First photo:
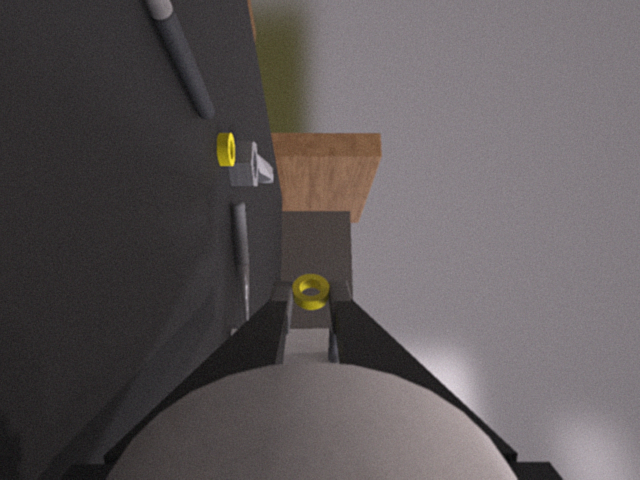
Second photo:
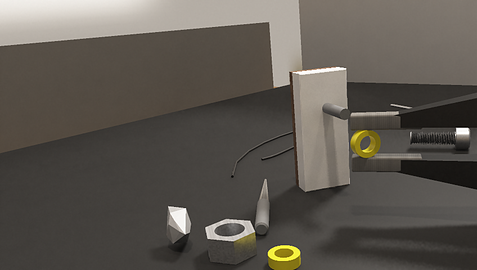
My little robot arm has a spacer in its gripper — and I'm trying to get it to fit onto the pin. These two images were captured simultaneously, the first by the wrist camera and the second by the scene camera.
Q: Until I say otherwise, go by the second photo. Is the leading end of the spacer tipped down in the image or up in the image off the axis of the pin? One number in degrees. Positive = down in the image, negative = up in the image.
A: 0
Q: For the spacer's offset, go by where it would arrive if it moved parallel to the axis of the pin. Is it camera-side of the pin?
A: No.
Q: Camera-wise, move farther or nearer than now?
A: Nearer
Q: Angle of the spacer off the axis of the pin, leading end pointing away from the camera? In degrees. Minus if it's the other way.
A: 1
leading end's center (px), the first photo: (310, 295)
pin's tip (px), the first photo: (336, 328)
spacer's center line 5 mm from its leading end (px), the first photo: (310, 288)
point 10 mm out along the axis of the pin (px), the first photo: (337, 315)
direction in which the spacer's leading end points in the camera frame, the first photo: [0.00, 0.74, 0.67]
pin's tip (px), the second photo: (345, 114)
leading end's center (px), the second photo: (362, 142)
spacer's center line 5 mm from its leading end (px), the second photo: (367, 143)
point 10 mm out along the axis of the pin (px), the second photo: (352, 116)
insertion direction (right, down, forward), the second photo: [-0.24, -0.21, 0.95]
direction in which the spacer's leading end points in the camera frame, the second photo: [-0.23, -0.21, 0.95]
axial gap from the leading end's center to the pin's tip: 24.2 mm
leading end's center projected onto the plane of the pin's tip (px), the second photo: (344, 133)
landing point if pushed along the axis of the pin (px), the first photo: (310, 326)
